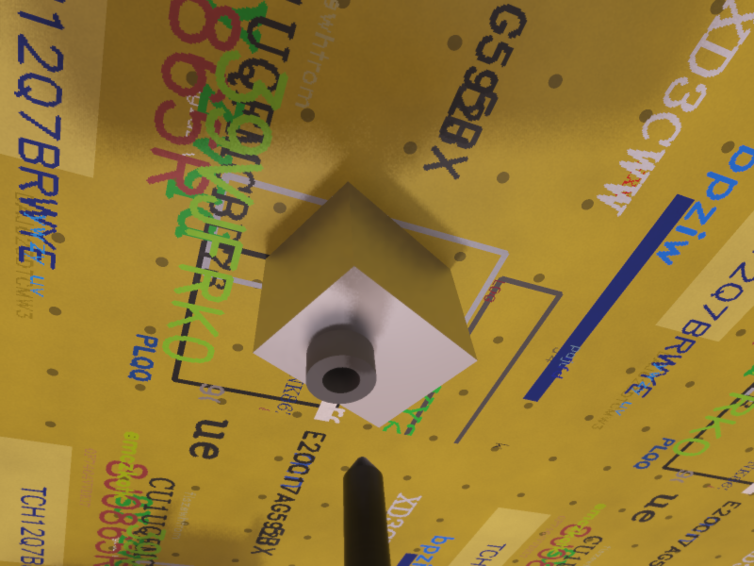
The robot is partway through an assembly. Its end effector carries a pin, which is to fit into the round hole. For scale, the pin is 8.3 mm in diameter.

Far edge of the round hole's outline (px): [342, 393]
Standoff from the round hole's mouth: 23 mm
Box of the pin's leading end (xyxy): [356, 456, 367, 464]

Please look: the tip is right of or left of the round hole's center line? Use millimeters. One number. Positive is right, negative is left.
4

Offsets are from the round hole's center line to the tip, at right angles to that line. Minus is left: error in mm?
4 mm
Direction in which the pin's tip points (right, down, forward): [-0.06, -0.51, 0.86]
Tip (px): [362, 460]

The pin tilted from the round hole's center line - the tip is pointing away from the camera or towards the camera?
Away

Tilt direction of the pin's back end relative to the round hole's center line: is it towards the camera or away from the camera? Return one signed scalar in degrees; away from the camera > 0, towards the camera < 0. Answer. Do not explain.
-7
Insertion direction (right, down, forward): [-0.07, -0.61, 0.79]
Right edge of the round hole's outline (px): [360, 379]
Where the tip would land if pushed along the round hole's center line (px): [357, 381]
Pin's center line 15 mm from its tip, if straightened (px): [366, 527]

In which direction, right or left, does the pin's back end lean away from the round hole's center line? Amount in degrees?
1 degree left
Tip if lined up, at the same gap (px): [343, 459]

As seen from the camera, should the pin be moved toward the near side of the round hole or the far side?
near
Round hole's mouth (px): [341, 380]
